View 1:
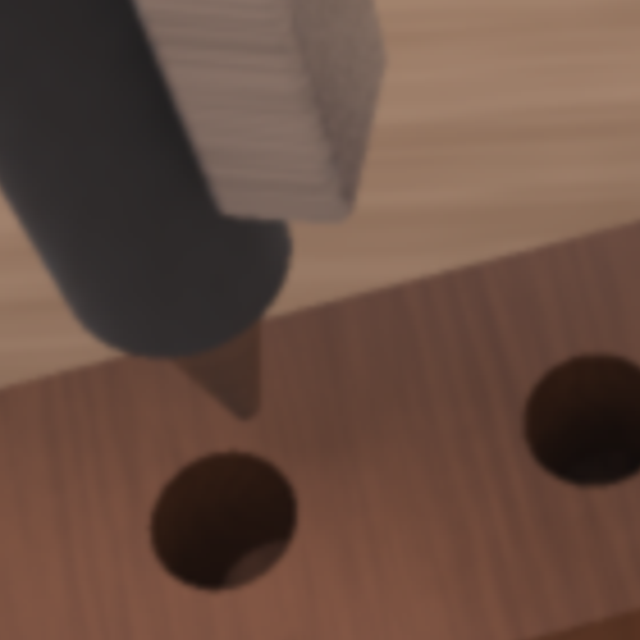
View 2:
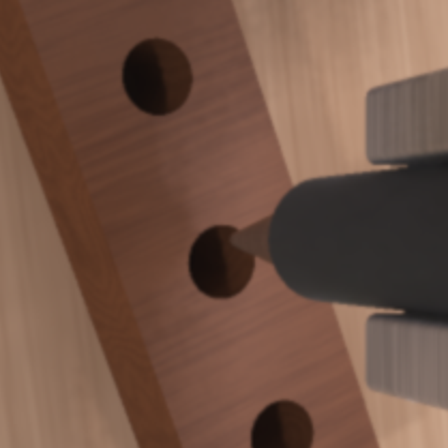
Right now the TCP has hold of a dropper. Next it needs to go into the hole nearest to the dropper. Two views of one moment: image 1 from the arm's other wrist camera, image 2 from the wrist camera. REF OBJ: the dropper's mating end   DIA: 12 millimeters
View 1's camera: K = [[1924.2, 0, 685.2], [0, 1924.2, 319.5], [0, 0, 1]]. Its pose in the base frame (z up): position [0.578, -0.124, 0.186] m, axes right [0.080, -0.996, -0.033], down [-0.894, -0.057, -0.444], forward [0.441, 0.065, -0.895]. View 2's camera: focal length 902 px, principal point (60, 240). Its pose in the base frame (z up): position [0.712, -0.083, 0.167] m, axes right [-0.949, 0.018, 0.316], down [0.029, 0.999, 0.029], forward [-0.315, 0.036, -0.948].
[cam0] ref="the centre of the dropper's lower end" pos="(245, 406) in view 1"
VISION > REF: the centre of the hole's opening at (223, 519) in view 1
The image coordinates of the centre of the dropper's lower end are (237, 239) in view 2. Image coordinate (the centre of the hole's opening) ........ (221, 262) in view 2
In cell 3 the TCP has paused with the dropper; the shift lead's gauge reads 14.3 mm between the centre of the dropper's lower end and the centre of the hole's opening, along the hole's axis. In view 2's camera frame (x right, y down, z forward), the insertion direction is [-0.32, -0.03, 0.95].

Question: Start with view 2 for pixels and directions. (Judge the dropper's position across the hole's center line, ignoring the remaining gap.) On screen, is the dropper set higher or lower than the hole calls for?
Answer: higher
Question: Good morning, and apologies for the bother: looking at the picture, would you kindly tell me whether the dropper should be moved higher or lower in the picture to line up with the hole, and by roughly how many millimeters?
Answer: Lower, by 4.0 mm
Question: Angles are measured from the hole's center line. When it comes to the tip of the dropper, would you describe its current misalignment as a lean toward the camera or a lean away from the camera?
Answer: Away
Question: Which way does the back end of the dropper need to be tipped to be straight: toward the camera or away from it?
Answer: The back end needs to be tipped away from the camera.
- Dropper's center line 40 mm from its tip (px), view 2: (396, 239)
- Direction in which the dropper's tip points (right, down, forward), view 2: [-0.28, 0.00, 0.96]
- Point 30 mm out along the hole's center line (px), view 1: (125, 380)
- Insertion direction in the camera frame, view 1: [0.03, 0.44, 0.90]
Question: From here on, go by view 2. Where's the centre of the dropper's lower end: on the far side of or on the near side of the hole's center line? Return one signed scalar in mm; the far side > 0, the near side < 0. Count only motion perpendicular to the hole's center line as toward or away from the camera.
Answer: -5.5
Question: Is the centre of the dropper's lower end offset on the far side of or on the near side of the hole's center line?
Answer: Near side
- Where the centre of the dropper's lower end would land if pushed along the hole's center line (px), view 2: (196, 237)
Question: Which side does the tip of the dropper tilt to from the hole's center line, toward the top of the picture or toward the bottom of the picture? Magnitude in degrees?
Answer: Down, 1 deg
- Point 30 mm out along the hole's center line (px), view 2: (322, 272)
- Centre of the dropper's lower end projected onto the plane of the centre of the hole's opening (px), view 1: (283, 470)
